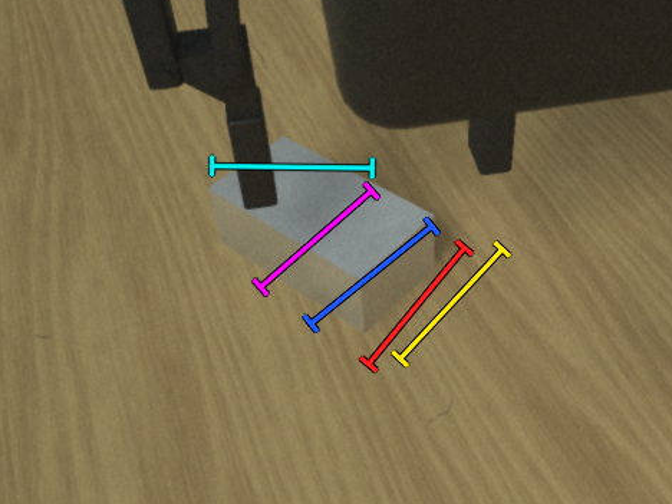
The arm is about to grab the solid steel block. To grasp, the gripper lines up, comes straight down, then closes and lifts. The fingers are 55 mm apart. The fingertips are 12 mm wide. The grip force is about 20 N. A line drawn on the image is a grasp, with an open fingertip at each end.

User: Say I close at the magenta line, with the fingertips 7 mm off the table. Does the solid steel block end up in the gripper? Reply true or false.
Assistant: true
